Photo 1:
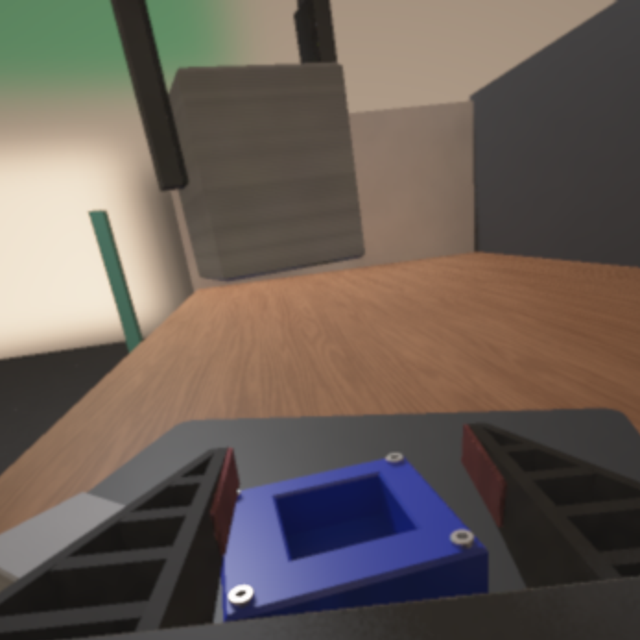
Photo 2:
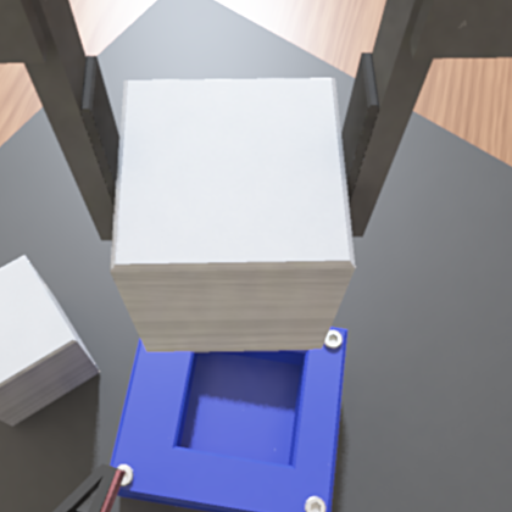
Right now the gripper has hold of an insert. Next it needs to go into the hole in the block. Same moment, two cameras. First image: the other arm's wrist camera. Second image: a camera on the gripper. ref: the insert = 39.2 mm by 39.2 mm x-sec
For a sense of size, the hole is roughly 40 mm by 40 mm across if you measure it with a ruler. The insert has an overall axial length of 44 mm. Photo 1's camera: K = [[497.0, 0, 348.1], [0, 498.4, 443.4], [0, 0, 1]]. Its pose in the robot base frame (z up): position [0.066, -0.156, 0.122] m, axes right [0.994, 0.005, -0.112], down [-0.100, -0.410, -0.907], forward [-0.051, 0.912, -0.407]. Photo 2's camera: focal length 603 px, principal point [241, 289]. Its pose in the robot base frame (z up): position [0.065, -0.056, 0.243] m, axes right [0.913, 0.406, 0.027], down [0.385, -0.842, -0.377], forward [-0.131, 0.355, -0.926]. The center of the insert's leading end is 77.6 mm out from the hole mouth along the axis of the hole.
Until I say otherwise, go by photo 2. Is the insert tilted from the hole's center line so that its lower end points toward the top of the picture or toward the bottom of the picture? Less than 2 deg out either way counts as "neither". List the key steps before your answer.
Lower end at [233, 273]
30 mm back along its center line: [231, 207]
If it were straight, that would be at [235, 210]
The difference has a component of 3.1 px toward the top of the picture
At about 4.54 px/mm, that's 3.1 / 4.54 = 0.7 mm
Its top leans asin(0.7 / 30) = 1° that way, so its lower end points toward the bottom of the picture
So: neither
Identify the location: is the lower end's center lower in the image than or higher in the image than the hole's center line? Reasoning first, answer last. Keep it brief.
Lower end at [233, 273], hole at [243, 397]
Gap along the axis ≈ 77.6 mm
Pushed straight in, it lands at [229, 360]
Its miss has a component of 37.1 px toward the top of the picture
Scale that way ≈ 2.78 px/mm
Offset = 37.1 / 2.78 = 13.3 mm
So: Higher
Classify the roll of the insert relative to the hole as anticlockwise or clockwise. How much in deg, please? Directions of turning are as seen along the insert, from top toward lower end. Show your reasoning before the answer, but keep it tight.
Across its lower end, its midline runs from [154, 274] to [311, 272]
Matched to the hole, that would run from [156, 262] to [310, 284]
So it's rolled about 10° anticlockwise
So: Anticlockwise, 10 deg
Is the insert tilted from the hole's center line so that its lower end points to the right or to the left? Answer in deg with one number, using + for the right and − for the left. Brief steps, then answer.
Lower end at [233, 273]
30 mm back along its center line: [231, 207]
If it were straight, that would be at [235, 210]
The difference has a component of 3.3 px to the left
At about 5.19 px/mm, that's 3.3 / 5.19 = 0.6 mm
Its top leans asin(0.6 / 30) = 1° that way, so its lower end points to the right
So: 1
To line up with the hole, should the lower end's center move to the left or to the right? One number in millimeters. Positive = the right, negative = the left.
4.7
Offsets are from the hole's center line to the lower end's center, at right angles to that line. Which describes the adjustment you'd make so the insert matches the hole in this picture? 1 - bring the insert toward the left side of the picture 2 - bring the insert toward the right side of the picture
2
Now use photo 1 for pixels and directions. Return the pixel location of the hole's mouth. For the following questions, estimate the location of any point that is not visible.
[340, 510]
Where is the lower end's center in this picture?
[277, 268]
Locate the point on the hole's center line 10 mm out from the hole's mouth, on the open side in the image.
[336, 484]
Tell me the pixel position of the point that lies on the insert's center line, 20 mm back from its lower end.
[262, 193]
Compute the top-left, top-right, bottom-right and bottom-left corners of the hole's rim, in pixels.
[274, 496], [378, 472], [418, 527], [291, 559]
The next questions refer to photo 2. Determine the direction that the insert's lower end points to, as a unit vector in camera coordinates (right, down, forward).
[-0.01, 0.40, 0.92]
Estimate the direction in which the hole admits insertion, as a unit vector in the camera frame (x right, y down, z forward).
[-0.03, 0.38, 0.93]
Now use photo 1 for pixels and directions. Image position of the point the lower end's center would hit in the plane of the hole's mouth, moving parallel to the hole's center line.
[314, 497]
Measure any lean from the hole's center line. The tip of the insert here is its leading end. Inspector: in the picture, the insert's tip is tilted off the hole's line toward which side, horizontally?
Right
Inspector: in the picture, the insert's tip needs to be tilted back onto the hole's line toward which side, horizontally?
Left
